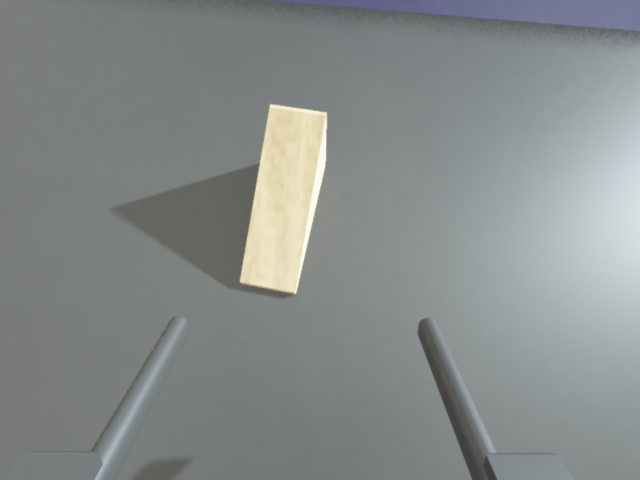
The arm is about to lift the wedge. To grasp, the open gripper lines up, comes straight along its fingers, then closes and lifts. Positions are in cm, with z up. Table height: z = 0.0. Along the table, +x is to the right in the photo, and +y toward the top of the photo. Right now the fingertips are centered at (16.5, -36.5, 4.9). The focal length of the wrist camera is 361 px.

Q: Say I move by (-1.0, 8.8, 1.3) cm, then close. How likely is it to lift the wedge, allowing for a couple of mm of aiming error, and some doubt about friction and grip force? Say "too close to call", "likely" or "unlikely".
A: unlikely

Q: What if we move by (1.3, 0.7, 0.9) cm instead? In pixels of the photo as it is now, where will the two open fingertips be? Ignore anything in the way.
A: (220, 300) and (456, 302)

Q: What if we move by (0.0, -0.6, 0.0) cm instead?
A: (186, 343) and (419, 345)

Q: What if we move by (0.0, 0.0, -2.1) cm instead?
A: (205, 336) and (406, 337)

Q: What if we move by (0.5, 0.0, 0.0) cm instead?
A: (202, 326) and (431, 327)
